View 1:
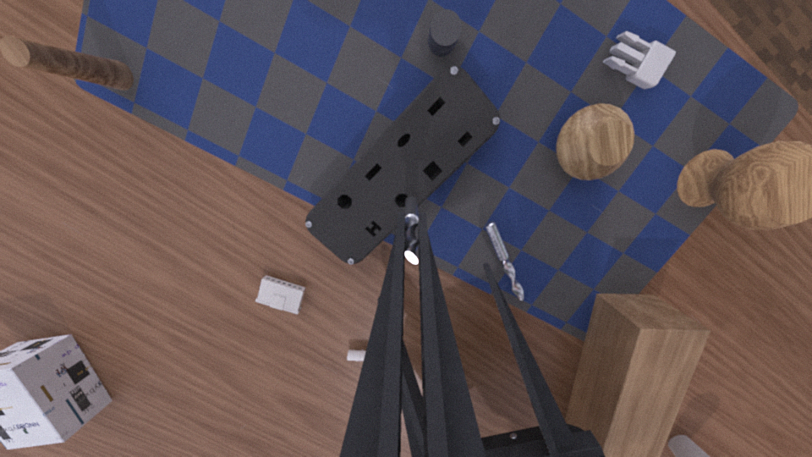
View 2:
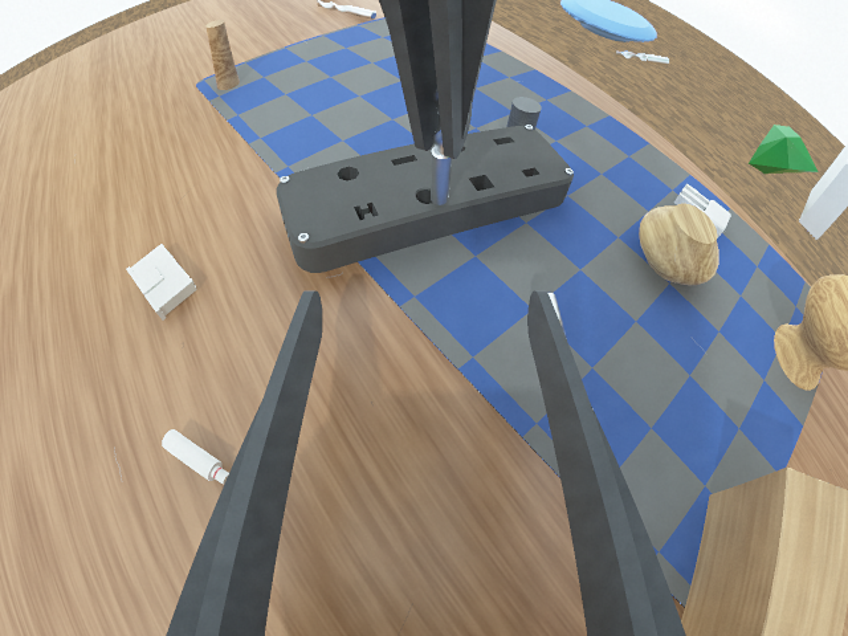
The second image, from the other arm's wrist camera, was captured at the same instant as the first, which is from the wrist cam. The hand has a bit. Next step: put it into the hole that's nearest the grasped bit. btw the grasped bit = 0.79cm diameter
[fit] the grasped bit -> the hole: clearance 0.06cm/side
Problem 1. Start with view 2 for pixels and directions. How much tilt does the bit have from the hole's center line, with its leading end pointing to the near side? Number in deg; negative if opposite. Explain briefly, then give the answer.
If it were straight, the bit would be seen about 46° from end-on
It's seen about 37° from end-on
Its rear end leans 46 - 37 = 9° to the near side, so its leading end points to the far side
Answer: -9
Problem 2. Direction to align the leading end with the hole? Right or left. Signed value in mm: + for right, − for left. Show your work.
Leading end at [439, 198], hole at [426, 195]
Gap along the axis ≈ 0.6 mm
Pushed straight in, it lands at [439, 199]
Its miss has a component of 13.3 px right
Scale that way ≈ 2.31 px/mm
Offset = 13.3 / 2.31 = 5.8 mm
Answer: -5.8
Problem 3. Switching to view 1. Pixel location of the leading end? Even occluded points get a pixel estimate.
[411, 201]
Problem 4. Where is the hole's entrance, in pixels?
[402, 200]
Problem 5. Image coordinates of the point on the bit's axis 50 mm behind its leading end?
[411, 237]
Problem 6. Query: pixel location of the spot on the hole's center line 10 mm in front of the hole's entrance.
[401, 203]
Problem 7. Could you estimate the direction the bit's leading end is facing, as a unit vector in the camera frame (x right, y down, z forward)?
[0.00, -0.45, 0.89]
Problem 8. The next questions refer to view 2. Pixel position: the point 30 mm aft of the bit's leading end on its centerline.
[442, 151]
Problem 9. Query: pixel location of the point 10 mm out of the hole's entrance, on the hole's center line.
[428, 178]
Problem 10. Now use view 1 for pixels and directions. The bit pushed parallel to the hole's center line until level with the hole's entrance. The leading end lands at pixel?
[411, 201]
